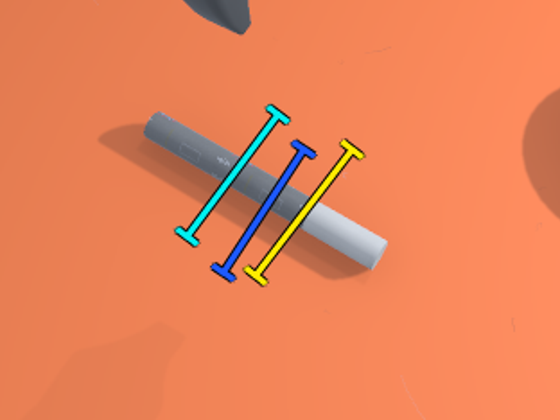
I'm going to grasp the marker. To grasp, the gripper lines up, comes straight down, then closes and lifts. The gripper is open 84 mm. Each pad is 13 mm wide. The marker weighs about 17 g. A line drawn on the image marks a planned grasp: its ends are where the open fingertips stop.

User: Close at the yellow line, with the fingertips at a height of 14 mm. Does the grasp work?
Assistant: No
